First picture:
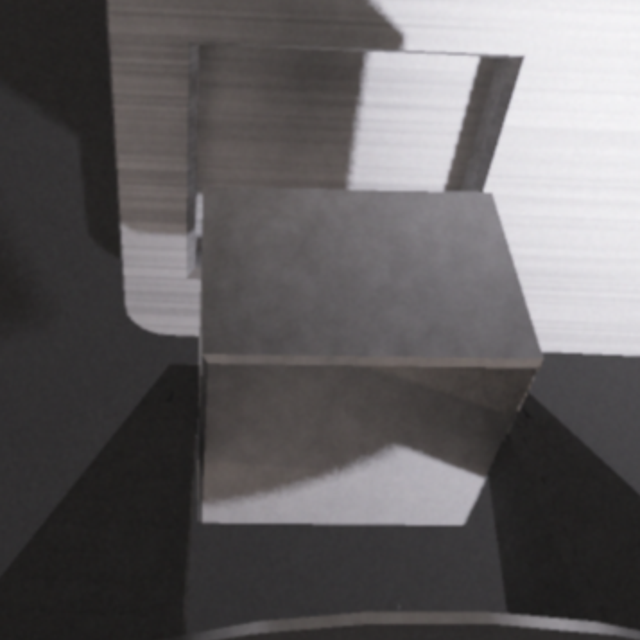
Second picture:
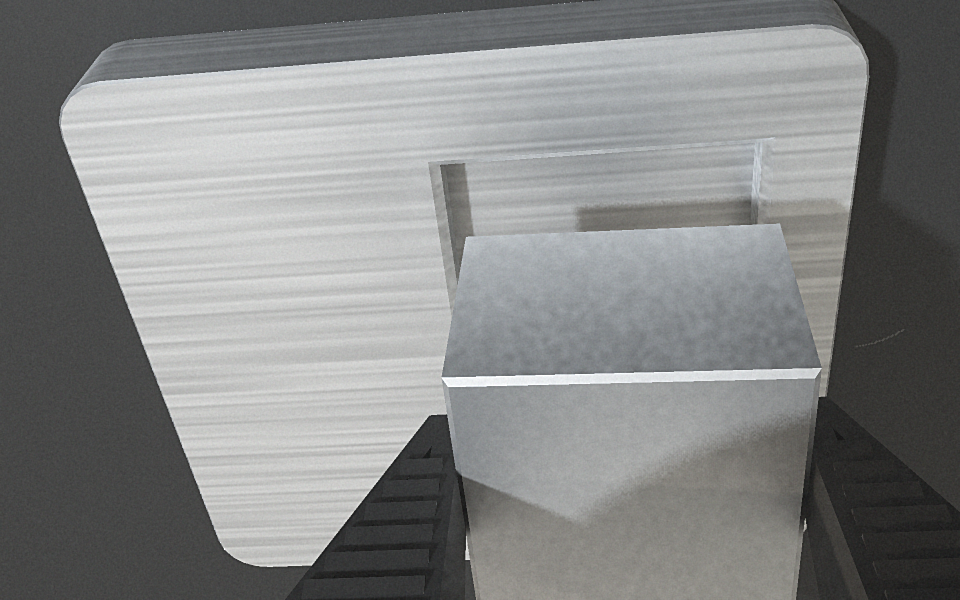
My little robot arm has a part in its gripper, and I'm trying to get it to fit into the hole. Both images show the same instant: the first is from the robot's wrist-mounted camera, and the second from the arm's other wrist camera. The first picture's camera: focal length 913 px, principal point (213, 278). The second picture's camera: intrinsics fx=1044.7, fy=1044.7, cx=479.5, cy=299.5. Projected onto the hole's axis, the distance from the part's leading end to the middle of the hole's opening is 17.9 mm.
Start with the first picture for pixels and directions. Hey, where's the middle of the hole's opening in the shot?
(336, 179)
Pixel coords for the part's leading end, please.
(330, 283)
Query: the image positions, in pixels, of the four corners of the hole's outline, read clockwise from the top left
(198, 49), (513, 63), (447, 284), (194, 273)
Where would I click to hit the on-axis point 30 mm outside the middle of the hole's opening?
(350, 332)
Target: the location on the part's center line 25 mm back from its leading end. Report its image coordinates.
(348, 439)
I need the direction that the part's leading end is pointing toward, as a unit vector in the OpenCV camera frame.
[0.00, -0.74, 0.67]
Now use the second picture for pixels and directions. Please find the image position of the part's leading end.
(623, 349)
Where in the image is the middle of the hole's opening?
(604, 287)
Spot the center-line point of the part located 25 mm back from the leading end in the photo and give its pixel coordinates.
(630, 495)
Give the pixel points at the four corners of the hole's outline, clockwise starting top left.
(439, 169), (764, 147), (747, 389), (473, 403)
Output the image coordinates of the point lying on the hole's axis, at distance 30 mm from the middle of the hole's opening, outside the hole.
(618, 440)
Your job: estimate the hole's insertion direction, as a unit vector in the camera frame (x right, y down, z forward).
[0.04, -0.61, 0.79]
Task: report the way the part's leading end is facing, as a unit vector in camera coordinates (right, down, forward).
[0.08, -0.58, 0.81]
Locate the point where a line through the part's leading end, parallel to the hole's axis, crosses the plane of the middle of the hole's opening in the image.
(614, 265)
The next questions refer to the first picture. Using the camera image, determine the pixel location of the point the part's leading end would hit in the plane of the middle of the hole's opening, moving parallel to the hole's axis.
(323, 198)
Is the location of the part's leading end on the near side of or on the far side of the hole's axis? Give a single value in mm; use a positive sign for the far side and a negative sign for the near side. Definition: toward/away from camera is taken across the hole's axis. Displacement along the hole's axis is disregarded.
3
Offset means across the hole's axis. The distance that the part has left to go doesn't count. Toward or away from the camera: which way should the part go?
Toward the camera
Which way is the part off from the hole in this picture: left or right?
left
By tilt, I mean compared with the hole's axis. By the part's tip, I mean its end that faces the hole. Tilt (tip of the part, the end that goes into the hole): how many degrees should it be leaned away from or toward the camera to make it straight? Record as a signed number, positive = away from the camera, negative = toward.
2.7°
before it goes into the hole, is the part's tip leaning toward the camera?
yes
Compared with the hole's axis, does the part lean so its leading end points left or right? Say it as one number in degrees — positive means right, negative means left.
-1.8
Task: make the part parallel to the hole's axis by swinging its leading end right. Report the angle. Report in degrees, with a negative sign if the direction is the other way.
1.8
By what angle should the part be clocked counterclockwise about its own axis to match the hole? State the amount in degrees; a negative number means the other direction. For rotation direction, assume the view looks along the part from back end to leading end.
0.0
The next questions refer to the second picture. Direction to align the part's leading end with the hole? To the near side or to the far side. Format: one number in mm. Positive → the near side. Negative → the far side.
-4
